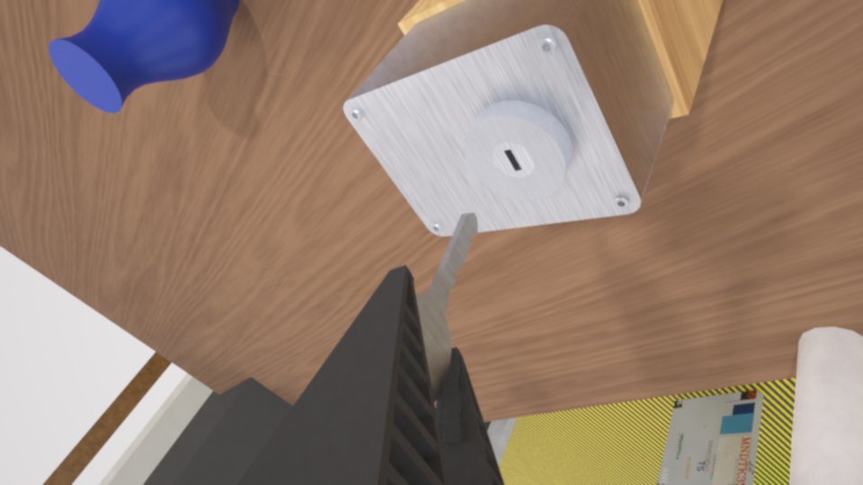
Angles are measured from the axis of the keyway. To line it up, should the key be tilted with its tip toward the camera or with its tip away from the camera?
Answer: Tilt it 3° with its tip toward the camera.
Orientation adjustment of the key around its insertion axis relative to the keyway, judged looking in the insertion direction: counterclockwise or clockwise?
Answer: counterclockwise
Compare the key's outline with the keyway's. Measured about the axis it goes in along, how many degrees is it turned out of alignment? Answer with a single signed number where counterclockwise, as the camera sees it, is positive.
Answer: -7 degrees
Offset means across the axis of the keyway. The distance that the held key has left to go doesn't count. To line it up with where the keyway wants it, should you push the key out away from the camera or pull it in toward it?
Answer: Pull in
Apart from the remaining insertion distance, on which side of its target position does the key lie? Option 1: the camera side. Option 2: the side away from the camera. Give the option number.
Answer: 2
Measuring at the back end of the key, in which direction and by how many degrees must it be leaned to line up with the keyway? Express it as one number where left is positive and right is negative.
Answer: +5°
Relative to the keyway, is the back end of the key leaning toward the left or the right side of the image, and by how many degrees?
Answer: Toward the right side, 5 degrees
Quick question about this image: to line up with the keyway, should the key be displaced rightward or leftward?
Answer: It should be displaced rightward.
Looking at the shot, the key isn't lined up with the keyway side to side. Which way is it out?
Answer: Left
